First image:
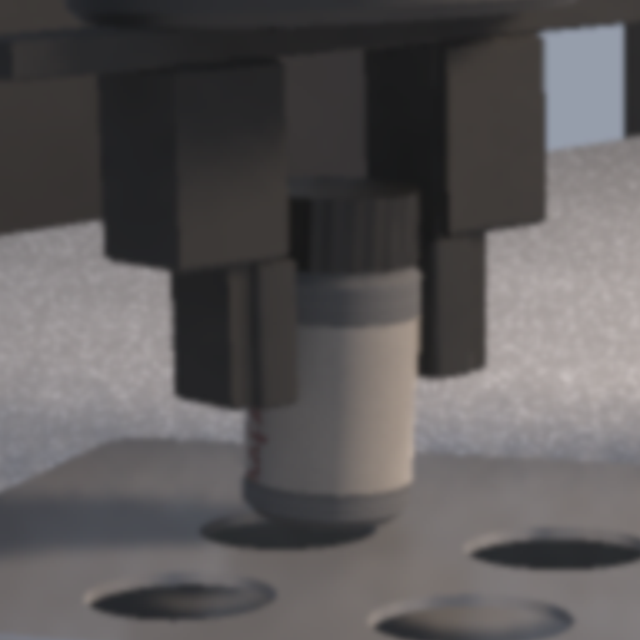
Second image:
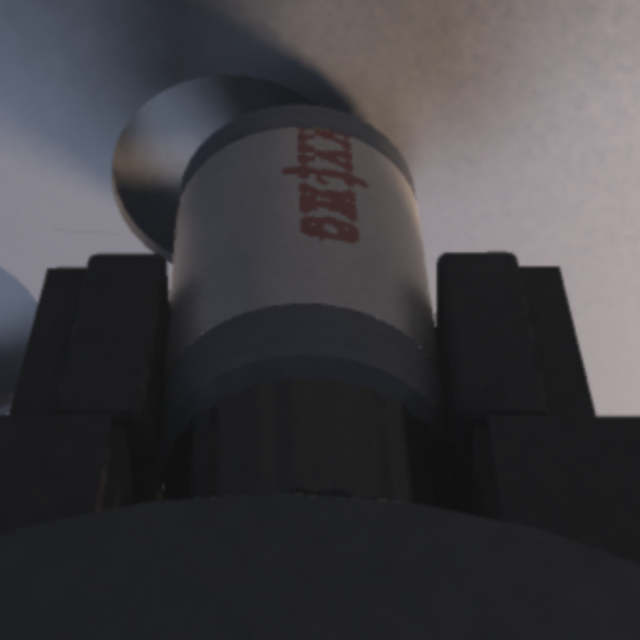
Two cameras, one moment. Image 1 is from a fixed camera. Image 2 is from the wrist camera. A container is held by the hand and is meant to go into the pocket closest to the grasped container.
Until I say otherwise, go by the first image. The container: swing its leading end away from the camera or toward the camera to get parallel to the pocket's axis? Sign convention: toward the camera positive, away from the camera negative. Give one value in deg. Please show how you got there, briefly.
If it were straight, the container would be seen about 77° from end-on
It's seen about 75° from end-on
Its rear end leans 77 - 75 = 2° toward the camera, so its leading end points away from the camera
=> +2
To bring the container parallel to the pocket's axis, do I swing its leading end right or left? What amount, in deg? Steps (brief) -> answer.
Leading end at x=325, y=510
50 mm back along its center line: x=337, y=214
If it were straight, that would be at x=318, y=213
The difference has a component of 18.7 px right
At about 6.21 px/mm, that's 18.7 / 6.21 = 3.0 mm
Its rear end leans asin(3.0 / 50) = 3° that way, so its leading end points left
=> right, 3°
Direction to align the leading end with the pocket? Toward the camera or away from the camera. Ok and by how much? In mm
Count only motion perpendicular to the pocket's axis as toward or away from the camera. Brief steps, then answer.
The first image: leading end at x=325, y=510, pocket at x=287, y=529
The second image: leading end at x=296, y=191, pocket at x=232, y=180
Let g be the gap along the axis, d the offset away from the first image's camera, and s the offset to the right in the first image
s ≈ 6.3 mm
In the first image it looks 3.0 mm out along the axis: 0.97 g + 0.23 d = 3.0
In the second image it looks 0.6 mm out along the axis: 0.57 g - 0.7 d + 0.43 s = 0.6
Solving: g = 2.0 mm, d = 4.6 mm
=> toward, 4.6 mm
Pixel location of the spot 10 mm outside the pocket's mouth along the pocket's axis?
x=286, y=470
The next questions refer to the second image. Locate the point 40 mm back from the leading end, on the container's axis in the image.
x=304, y=461
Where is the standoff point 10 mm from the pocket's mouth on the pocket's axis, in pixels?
x=227, y=231
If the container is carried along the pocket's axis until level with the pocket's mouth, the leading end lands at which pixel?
x=296, y=181
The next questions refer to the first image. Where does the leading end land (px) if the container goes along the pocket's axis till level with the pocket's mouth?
x=325, y=522
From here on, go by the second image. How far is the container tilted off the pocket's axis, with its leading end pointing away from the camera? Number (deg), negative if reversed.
-3
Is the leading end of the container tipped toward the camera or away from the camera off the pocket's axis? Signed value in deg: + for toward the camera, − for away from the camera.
+3
